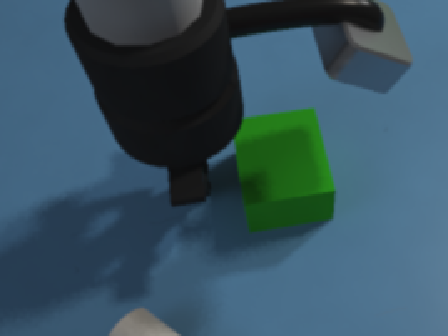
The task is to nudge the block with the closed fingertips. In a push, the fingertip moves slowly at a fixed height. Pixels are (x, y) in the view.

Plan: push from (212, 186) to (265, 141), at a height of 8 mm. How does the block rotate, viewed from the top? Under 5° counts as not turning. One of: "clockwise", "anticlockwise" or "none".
clockwise
